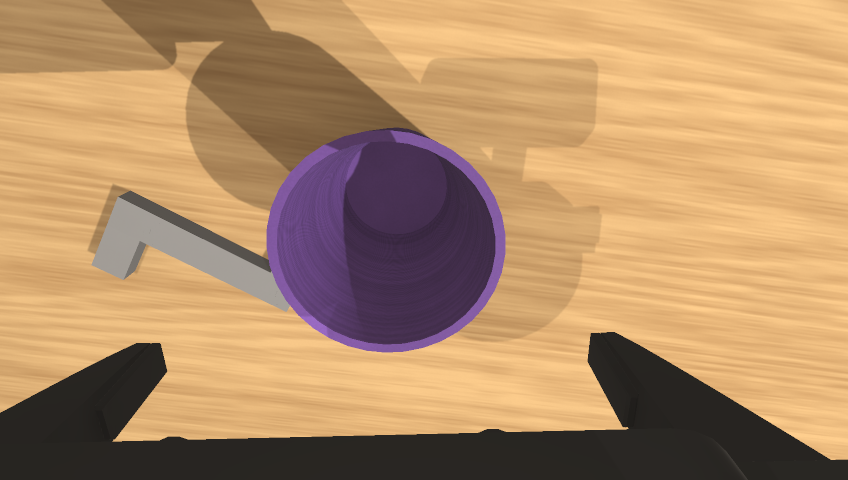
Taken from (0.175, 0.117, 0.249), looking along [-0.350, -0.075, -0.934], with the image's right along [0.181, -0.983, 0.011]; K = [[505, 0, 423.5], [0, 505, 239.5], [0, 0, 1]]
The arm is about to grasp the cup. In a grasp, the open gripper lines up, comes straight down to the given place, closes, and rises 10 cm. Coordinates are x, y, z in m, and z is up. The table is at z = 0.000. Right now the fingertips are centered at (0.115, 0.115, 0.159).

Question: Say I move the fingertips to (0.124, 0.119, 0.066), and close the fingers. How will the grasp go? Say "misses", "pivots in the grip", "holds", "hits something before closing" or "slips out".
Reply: holds
